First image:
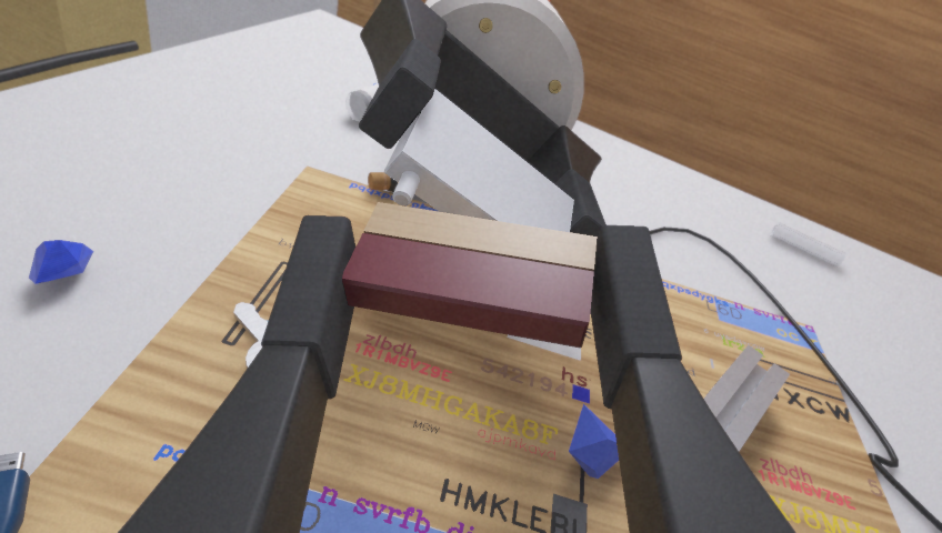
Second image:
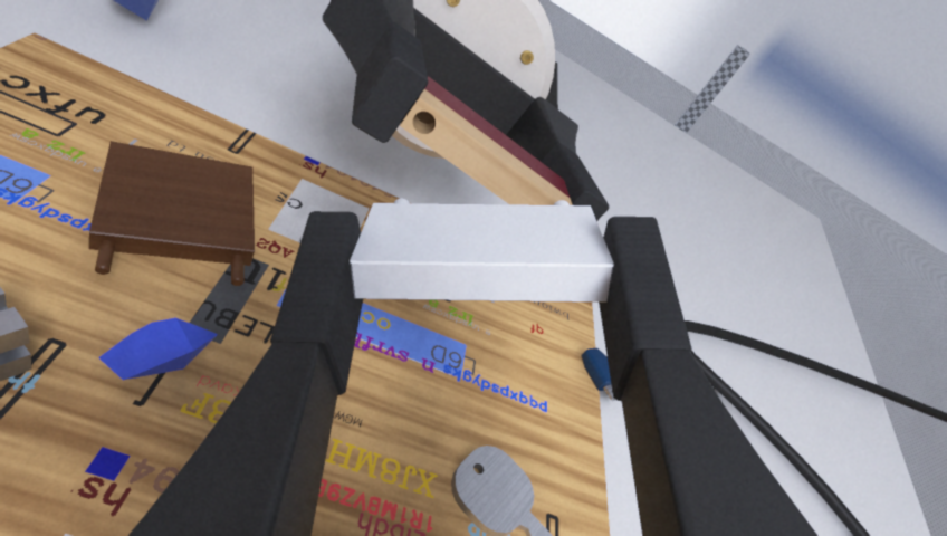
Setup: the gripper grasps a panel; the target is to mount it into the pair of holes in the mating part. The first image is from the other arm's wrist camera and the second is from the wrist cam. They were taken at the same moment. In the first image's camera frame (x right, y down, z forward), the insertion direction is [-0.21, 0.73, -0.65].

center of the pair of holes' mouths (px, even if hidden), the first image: (483, 232)
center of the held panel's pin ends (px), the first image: (470, 248)
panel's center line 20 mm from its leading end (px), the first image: (486, 194)
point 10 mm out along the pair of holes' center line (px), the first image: (491, 203)
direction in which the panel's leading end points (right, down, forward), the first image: [-0.21, 0.73, -0.65]
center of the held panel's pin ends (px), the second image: (481, 206)
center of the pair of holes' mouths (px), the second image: (490, 171)
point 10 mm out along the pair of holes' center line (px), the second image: (490, 186)
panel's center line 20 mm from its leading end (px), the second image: (481, 242)
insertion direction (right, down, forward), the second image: [0.02, -0.51, 0.86]
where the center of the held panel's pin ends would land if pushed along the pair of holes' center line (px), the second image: (481, 202)
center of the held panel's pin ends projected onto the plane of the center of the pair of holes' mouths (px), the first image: (468, 255)
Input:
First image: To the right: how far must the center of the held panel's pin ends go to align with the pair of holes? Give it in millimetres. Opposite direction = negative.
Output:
+2.0
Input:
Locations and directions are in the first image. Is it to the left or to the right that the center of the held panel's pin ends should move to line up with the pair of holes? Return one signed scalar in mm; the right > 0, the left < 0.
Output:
+2.0
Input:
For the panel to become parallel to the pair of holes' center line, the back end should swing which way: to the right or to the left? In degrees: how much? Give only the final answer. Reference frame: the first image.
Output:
0°
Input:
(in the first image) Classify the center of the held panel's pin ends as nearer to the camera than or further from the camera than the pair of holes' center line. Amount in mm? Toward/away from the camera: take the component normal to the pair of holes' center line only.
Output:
8.7 mm further
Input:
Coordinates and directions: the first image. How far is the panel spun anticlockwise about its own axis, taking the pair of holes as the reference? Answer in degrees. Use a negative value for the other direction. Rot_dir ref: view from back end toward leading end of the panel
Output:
+37
